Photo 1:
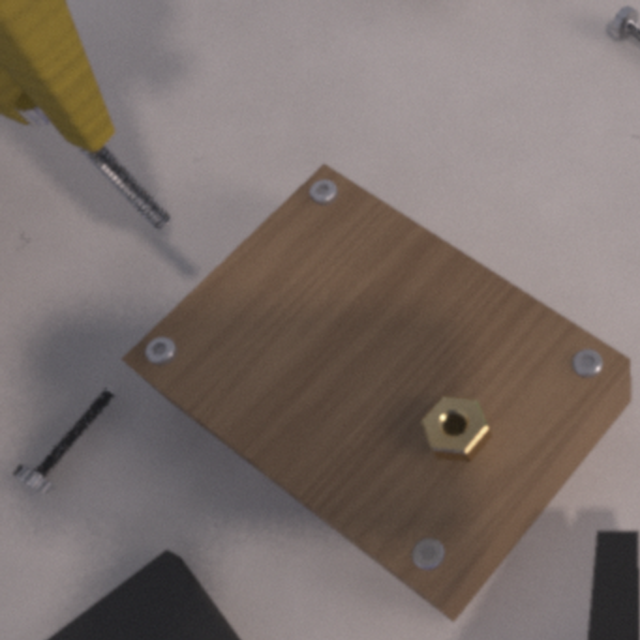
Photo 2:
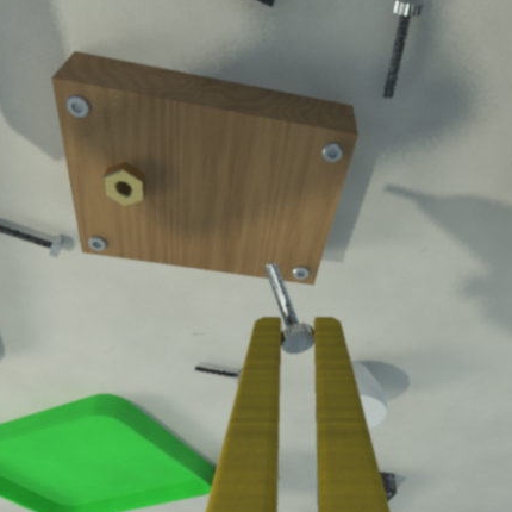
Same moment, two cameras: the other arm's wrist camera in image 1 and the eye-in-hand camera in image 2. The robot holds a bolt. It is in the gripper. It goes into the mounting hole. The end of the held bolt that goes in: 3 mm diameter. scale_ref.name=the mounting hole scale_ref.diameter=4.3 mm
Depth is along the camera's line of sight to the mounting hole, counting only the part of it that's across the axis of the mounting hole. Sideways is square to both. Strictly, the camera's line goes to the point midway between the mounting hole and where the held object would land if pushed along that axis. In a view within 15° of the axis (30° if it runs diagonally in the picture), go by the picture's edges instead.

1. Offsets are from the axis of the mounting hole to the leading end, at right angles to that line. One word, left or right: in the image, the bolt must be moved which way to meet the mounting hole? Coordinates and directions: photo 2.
left

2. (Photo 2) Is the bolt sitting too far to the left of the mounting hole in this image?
No

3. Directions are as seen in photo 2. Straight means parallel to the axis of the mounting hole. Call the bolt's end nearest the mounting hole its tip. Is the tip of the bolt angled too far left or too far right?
Too far left
